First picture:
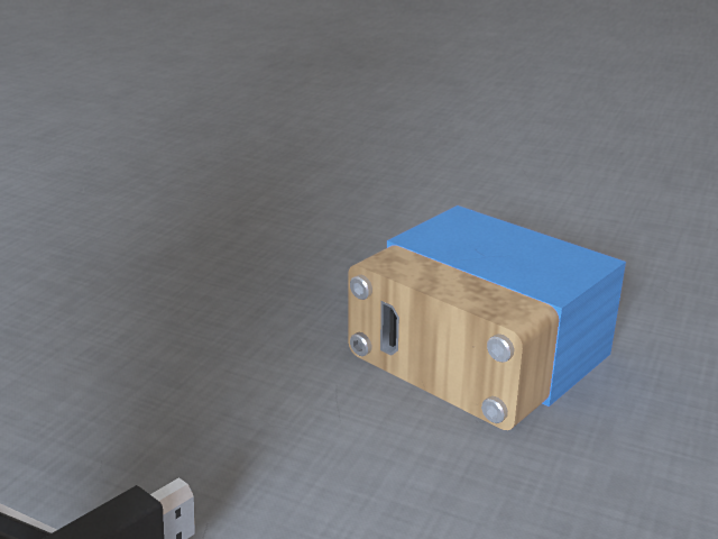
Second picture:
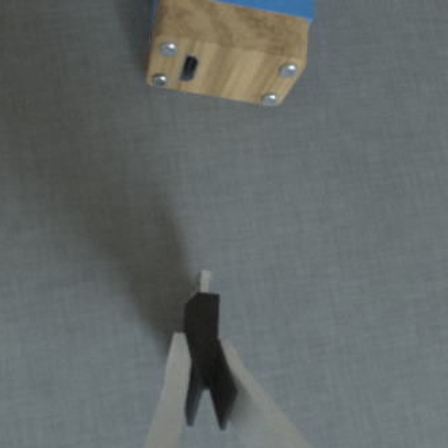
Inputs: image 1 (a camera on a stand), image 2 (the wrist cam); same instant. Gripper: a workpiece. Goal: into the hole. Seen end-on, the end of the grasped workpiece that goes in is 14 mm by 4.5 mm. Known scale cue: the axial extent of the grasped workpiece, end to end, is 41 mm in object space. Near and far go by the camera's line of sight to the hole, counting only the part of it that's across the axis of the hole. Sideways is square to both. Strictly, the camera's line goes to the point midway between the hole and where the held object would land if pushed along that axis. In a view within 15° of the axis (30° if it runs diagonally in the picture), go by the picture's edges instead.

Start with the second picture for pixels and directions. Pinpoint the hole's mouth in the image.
(189, 69)

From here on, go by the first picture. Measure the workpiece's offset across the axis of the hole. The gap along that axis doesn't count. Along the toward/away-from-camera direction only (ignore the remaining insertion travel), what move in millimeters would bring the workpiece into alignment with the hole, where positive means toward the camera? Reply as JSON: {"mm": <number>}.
{"mm": -8}

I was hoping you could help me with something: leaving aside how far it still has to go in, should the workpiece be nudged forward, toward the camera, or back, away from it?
back

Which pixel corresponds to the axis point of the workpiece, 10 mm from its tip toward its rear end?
(148, 534)

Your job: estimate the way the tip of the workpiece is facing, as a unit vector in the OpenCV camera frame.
[0.65, -0.29, 0.70]

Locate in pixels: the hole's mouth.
(389, 329)

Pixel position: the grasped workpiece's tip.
(187, 509)

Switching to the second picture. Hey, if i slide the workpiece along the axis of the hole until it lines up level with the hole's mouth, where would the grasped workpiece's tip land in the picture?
(220, 77)

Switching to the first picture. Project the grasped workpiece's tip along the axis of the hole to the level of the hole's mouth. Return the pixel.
(426, 351)

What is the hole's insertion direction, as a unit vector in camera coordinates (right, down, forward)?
[0.67, -0.35, 0.65]

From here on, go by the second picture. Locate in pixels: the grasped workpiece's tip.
(202, 275)

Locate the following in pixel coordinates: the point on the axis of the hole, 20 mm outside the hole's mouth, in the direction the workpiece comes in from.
(184, 117)

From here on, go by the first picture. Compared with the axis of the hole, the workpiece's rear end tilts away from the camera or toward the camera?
toward

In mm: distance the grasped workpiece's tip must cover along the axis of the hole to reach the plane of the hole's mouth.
79 mm

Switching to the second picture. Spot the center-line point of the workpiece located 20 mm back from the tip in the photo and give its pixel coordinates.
(199, 329)

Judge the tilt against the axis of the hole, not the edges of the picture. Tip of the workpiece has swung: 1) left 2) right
1
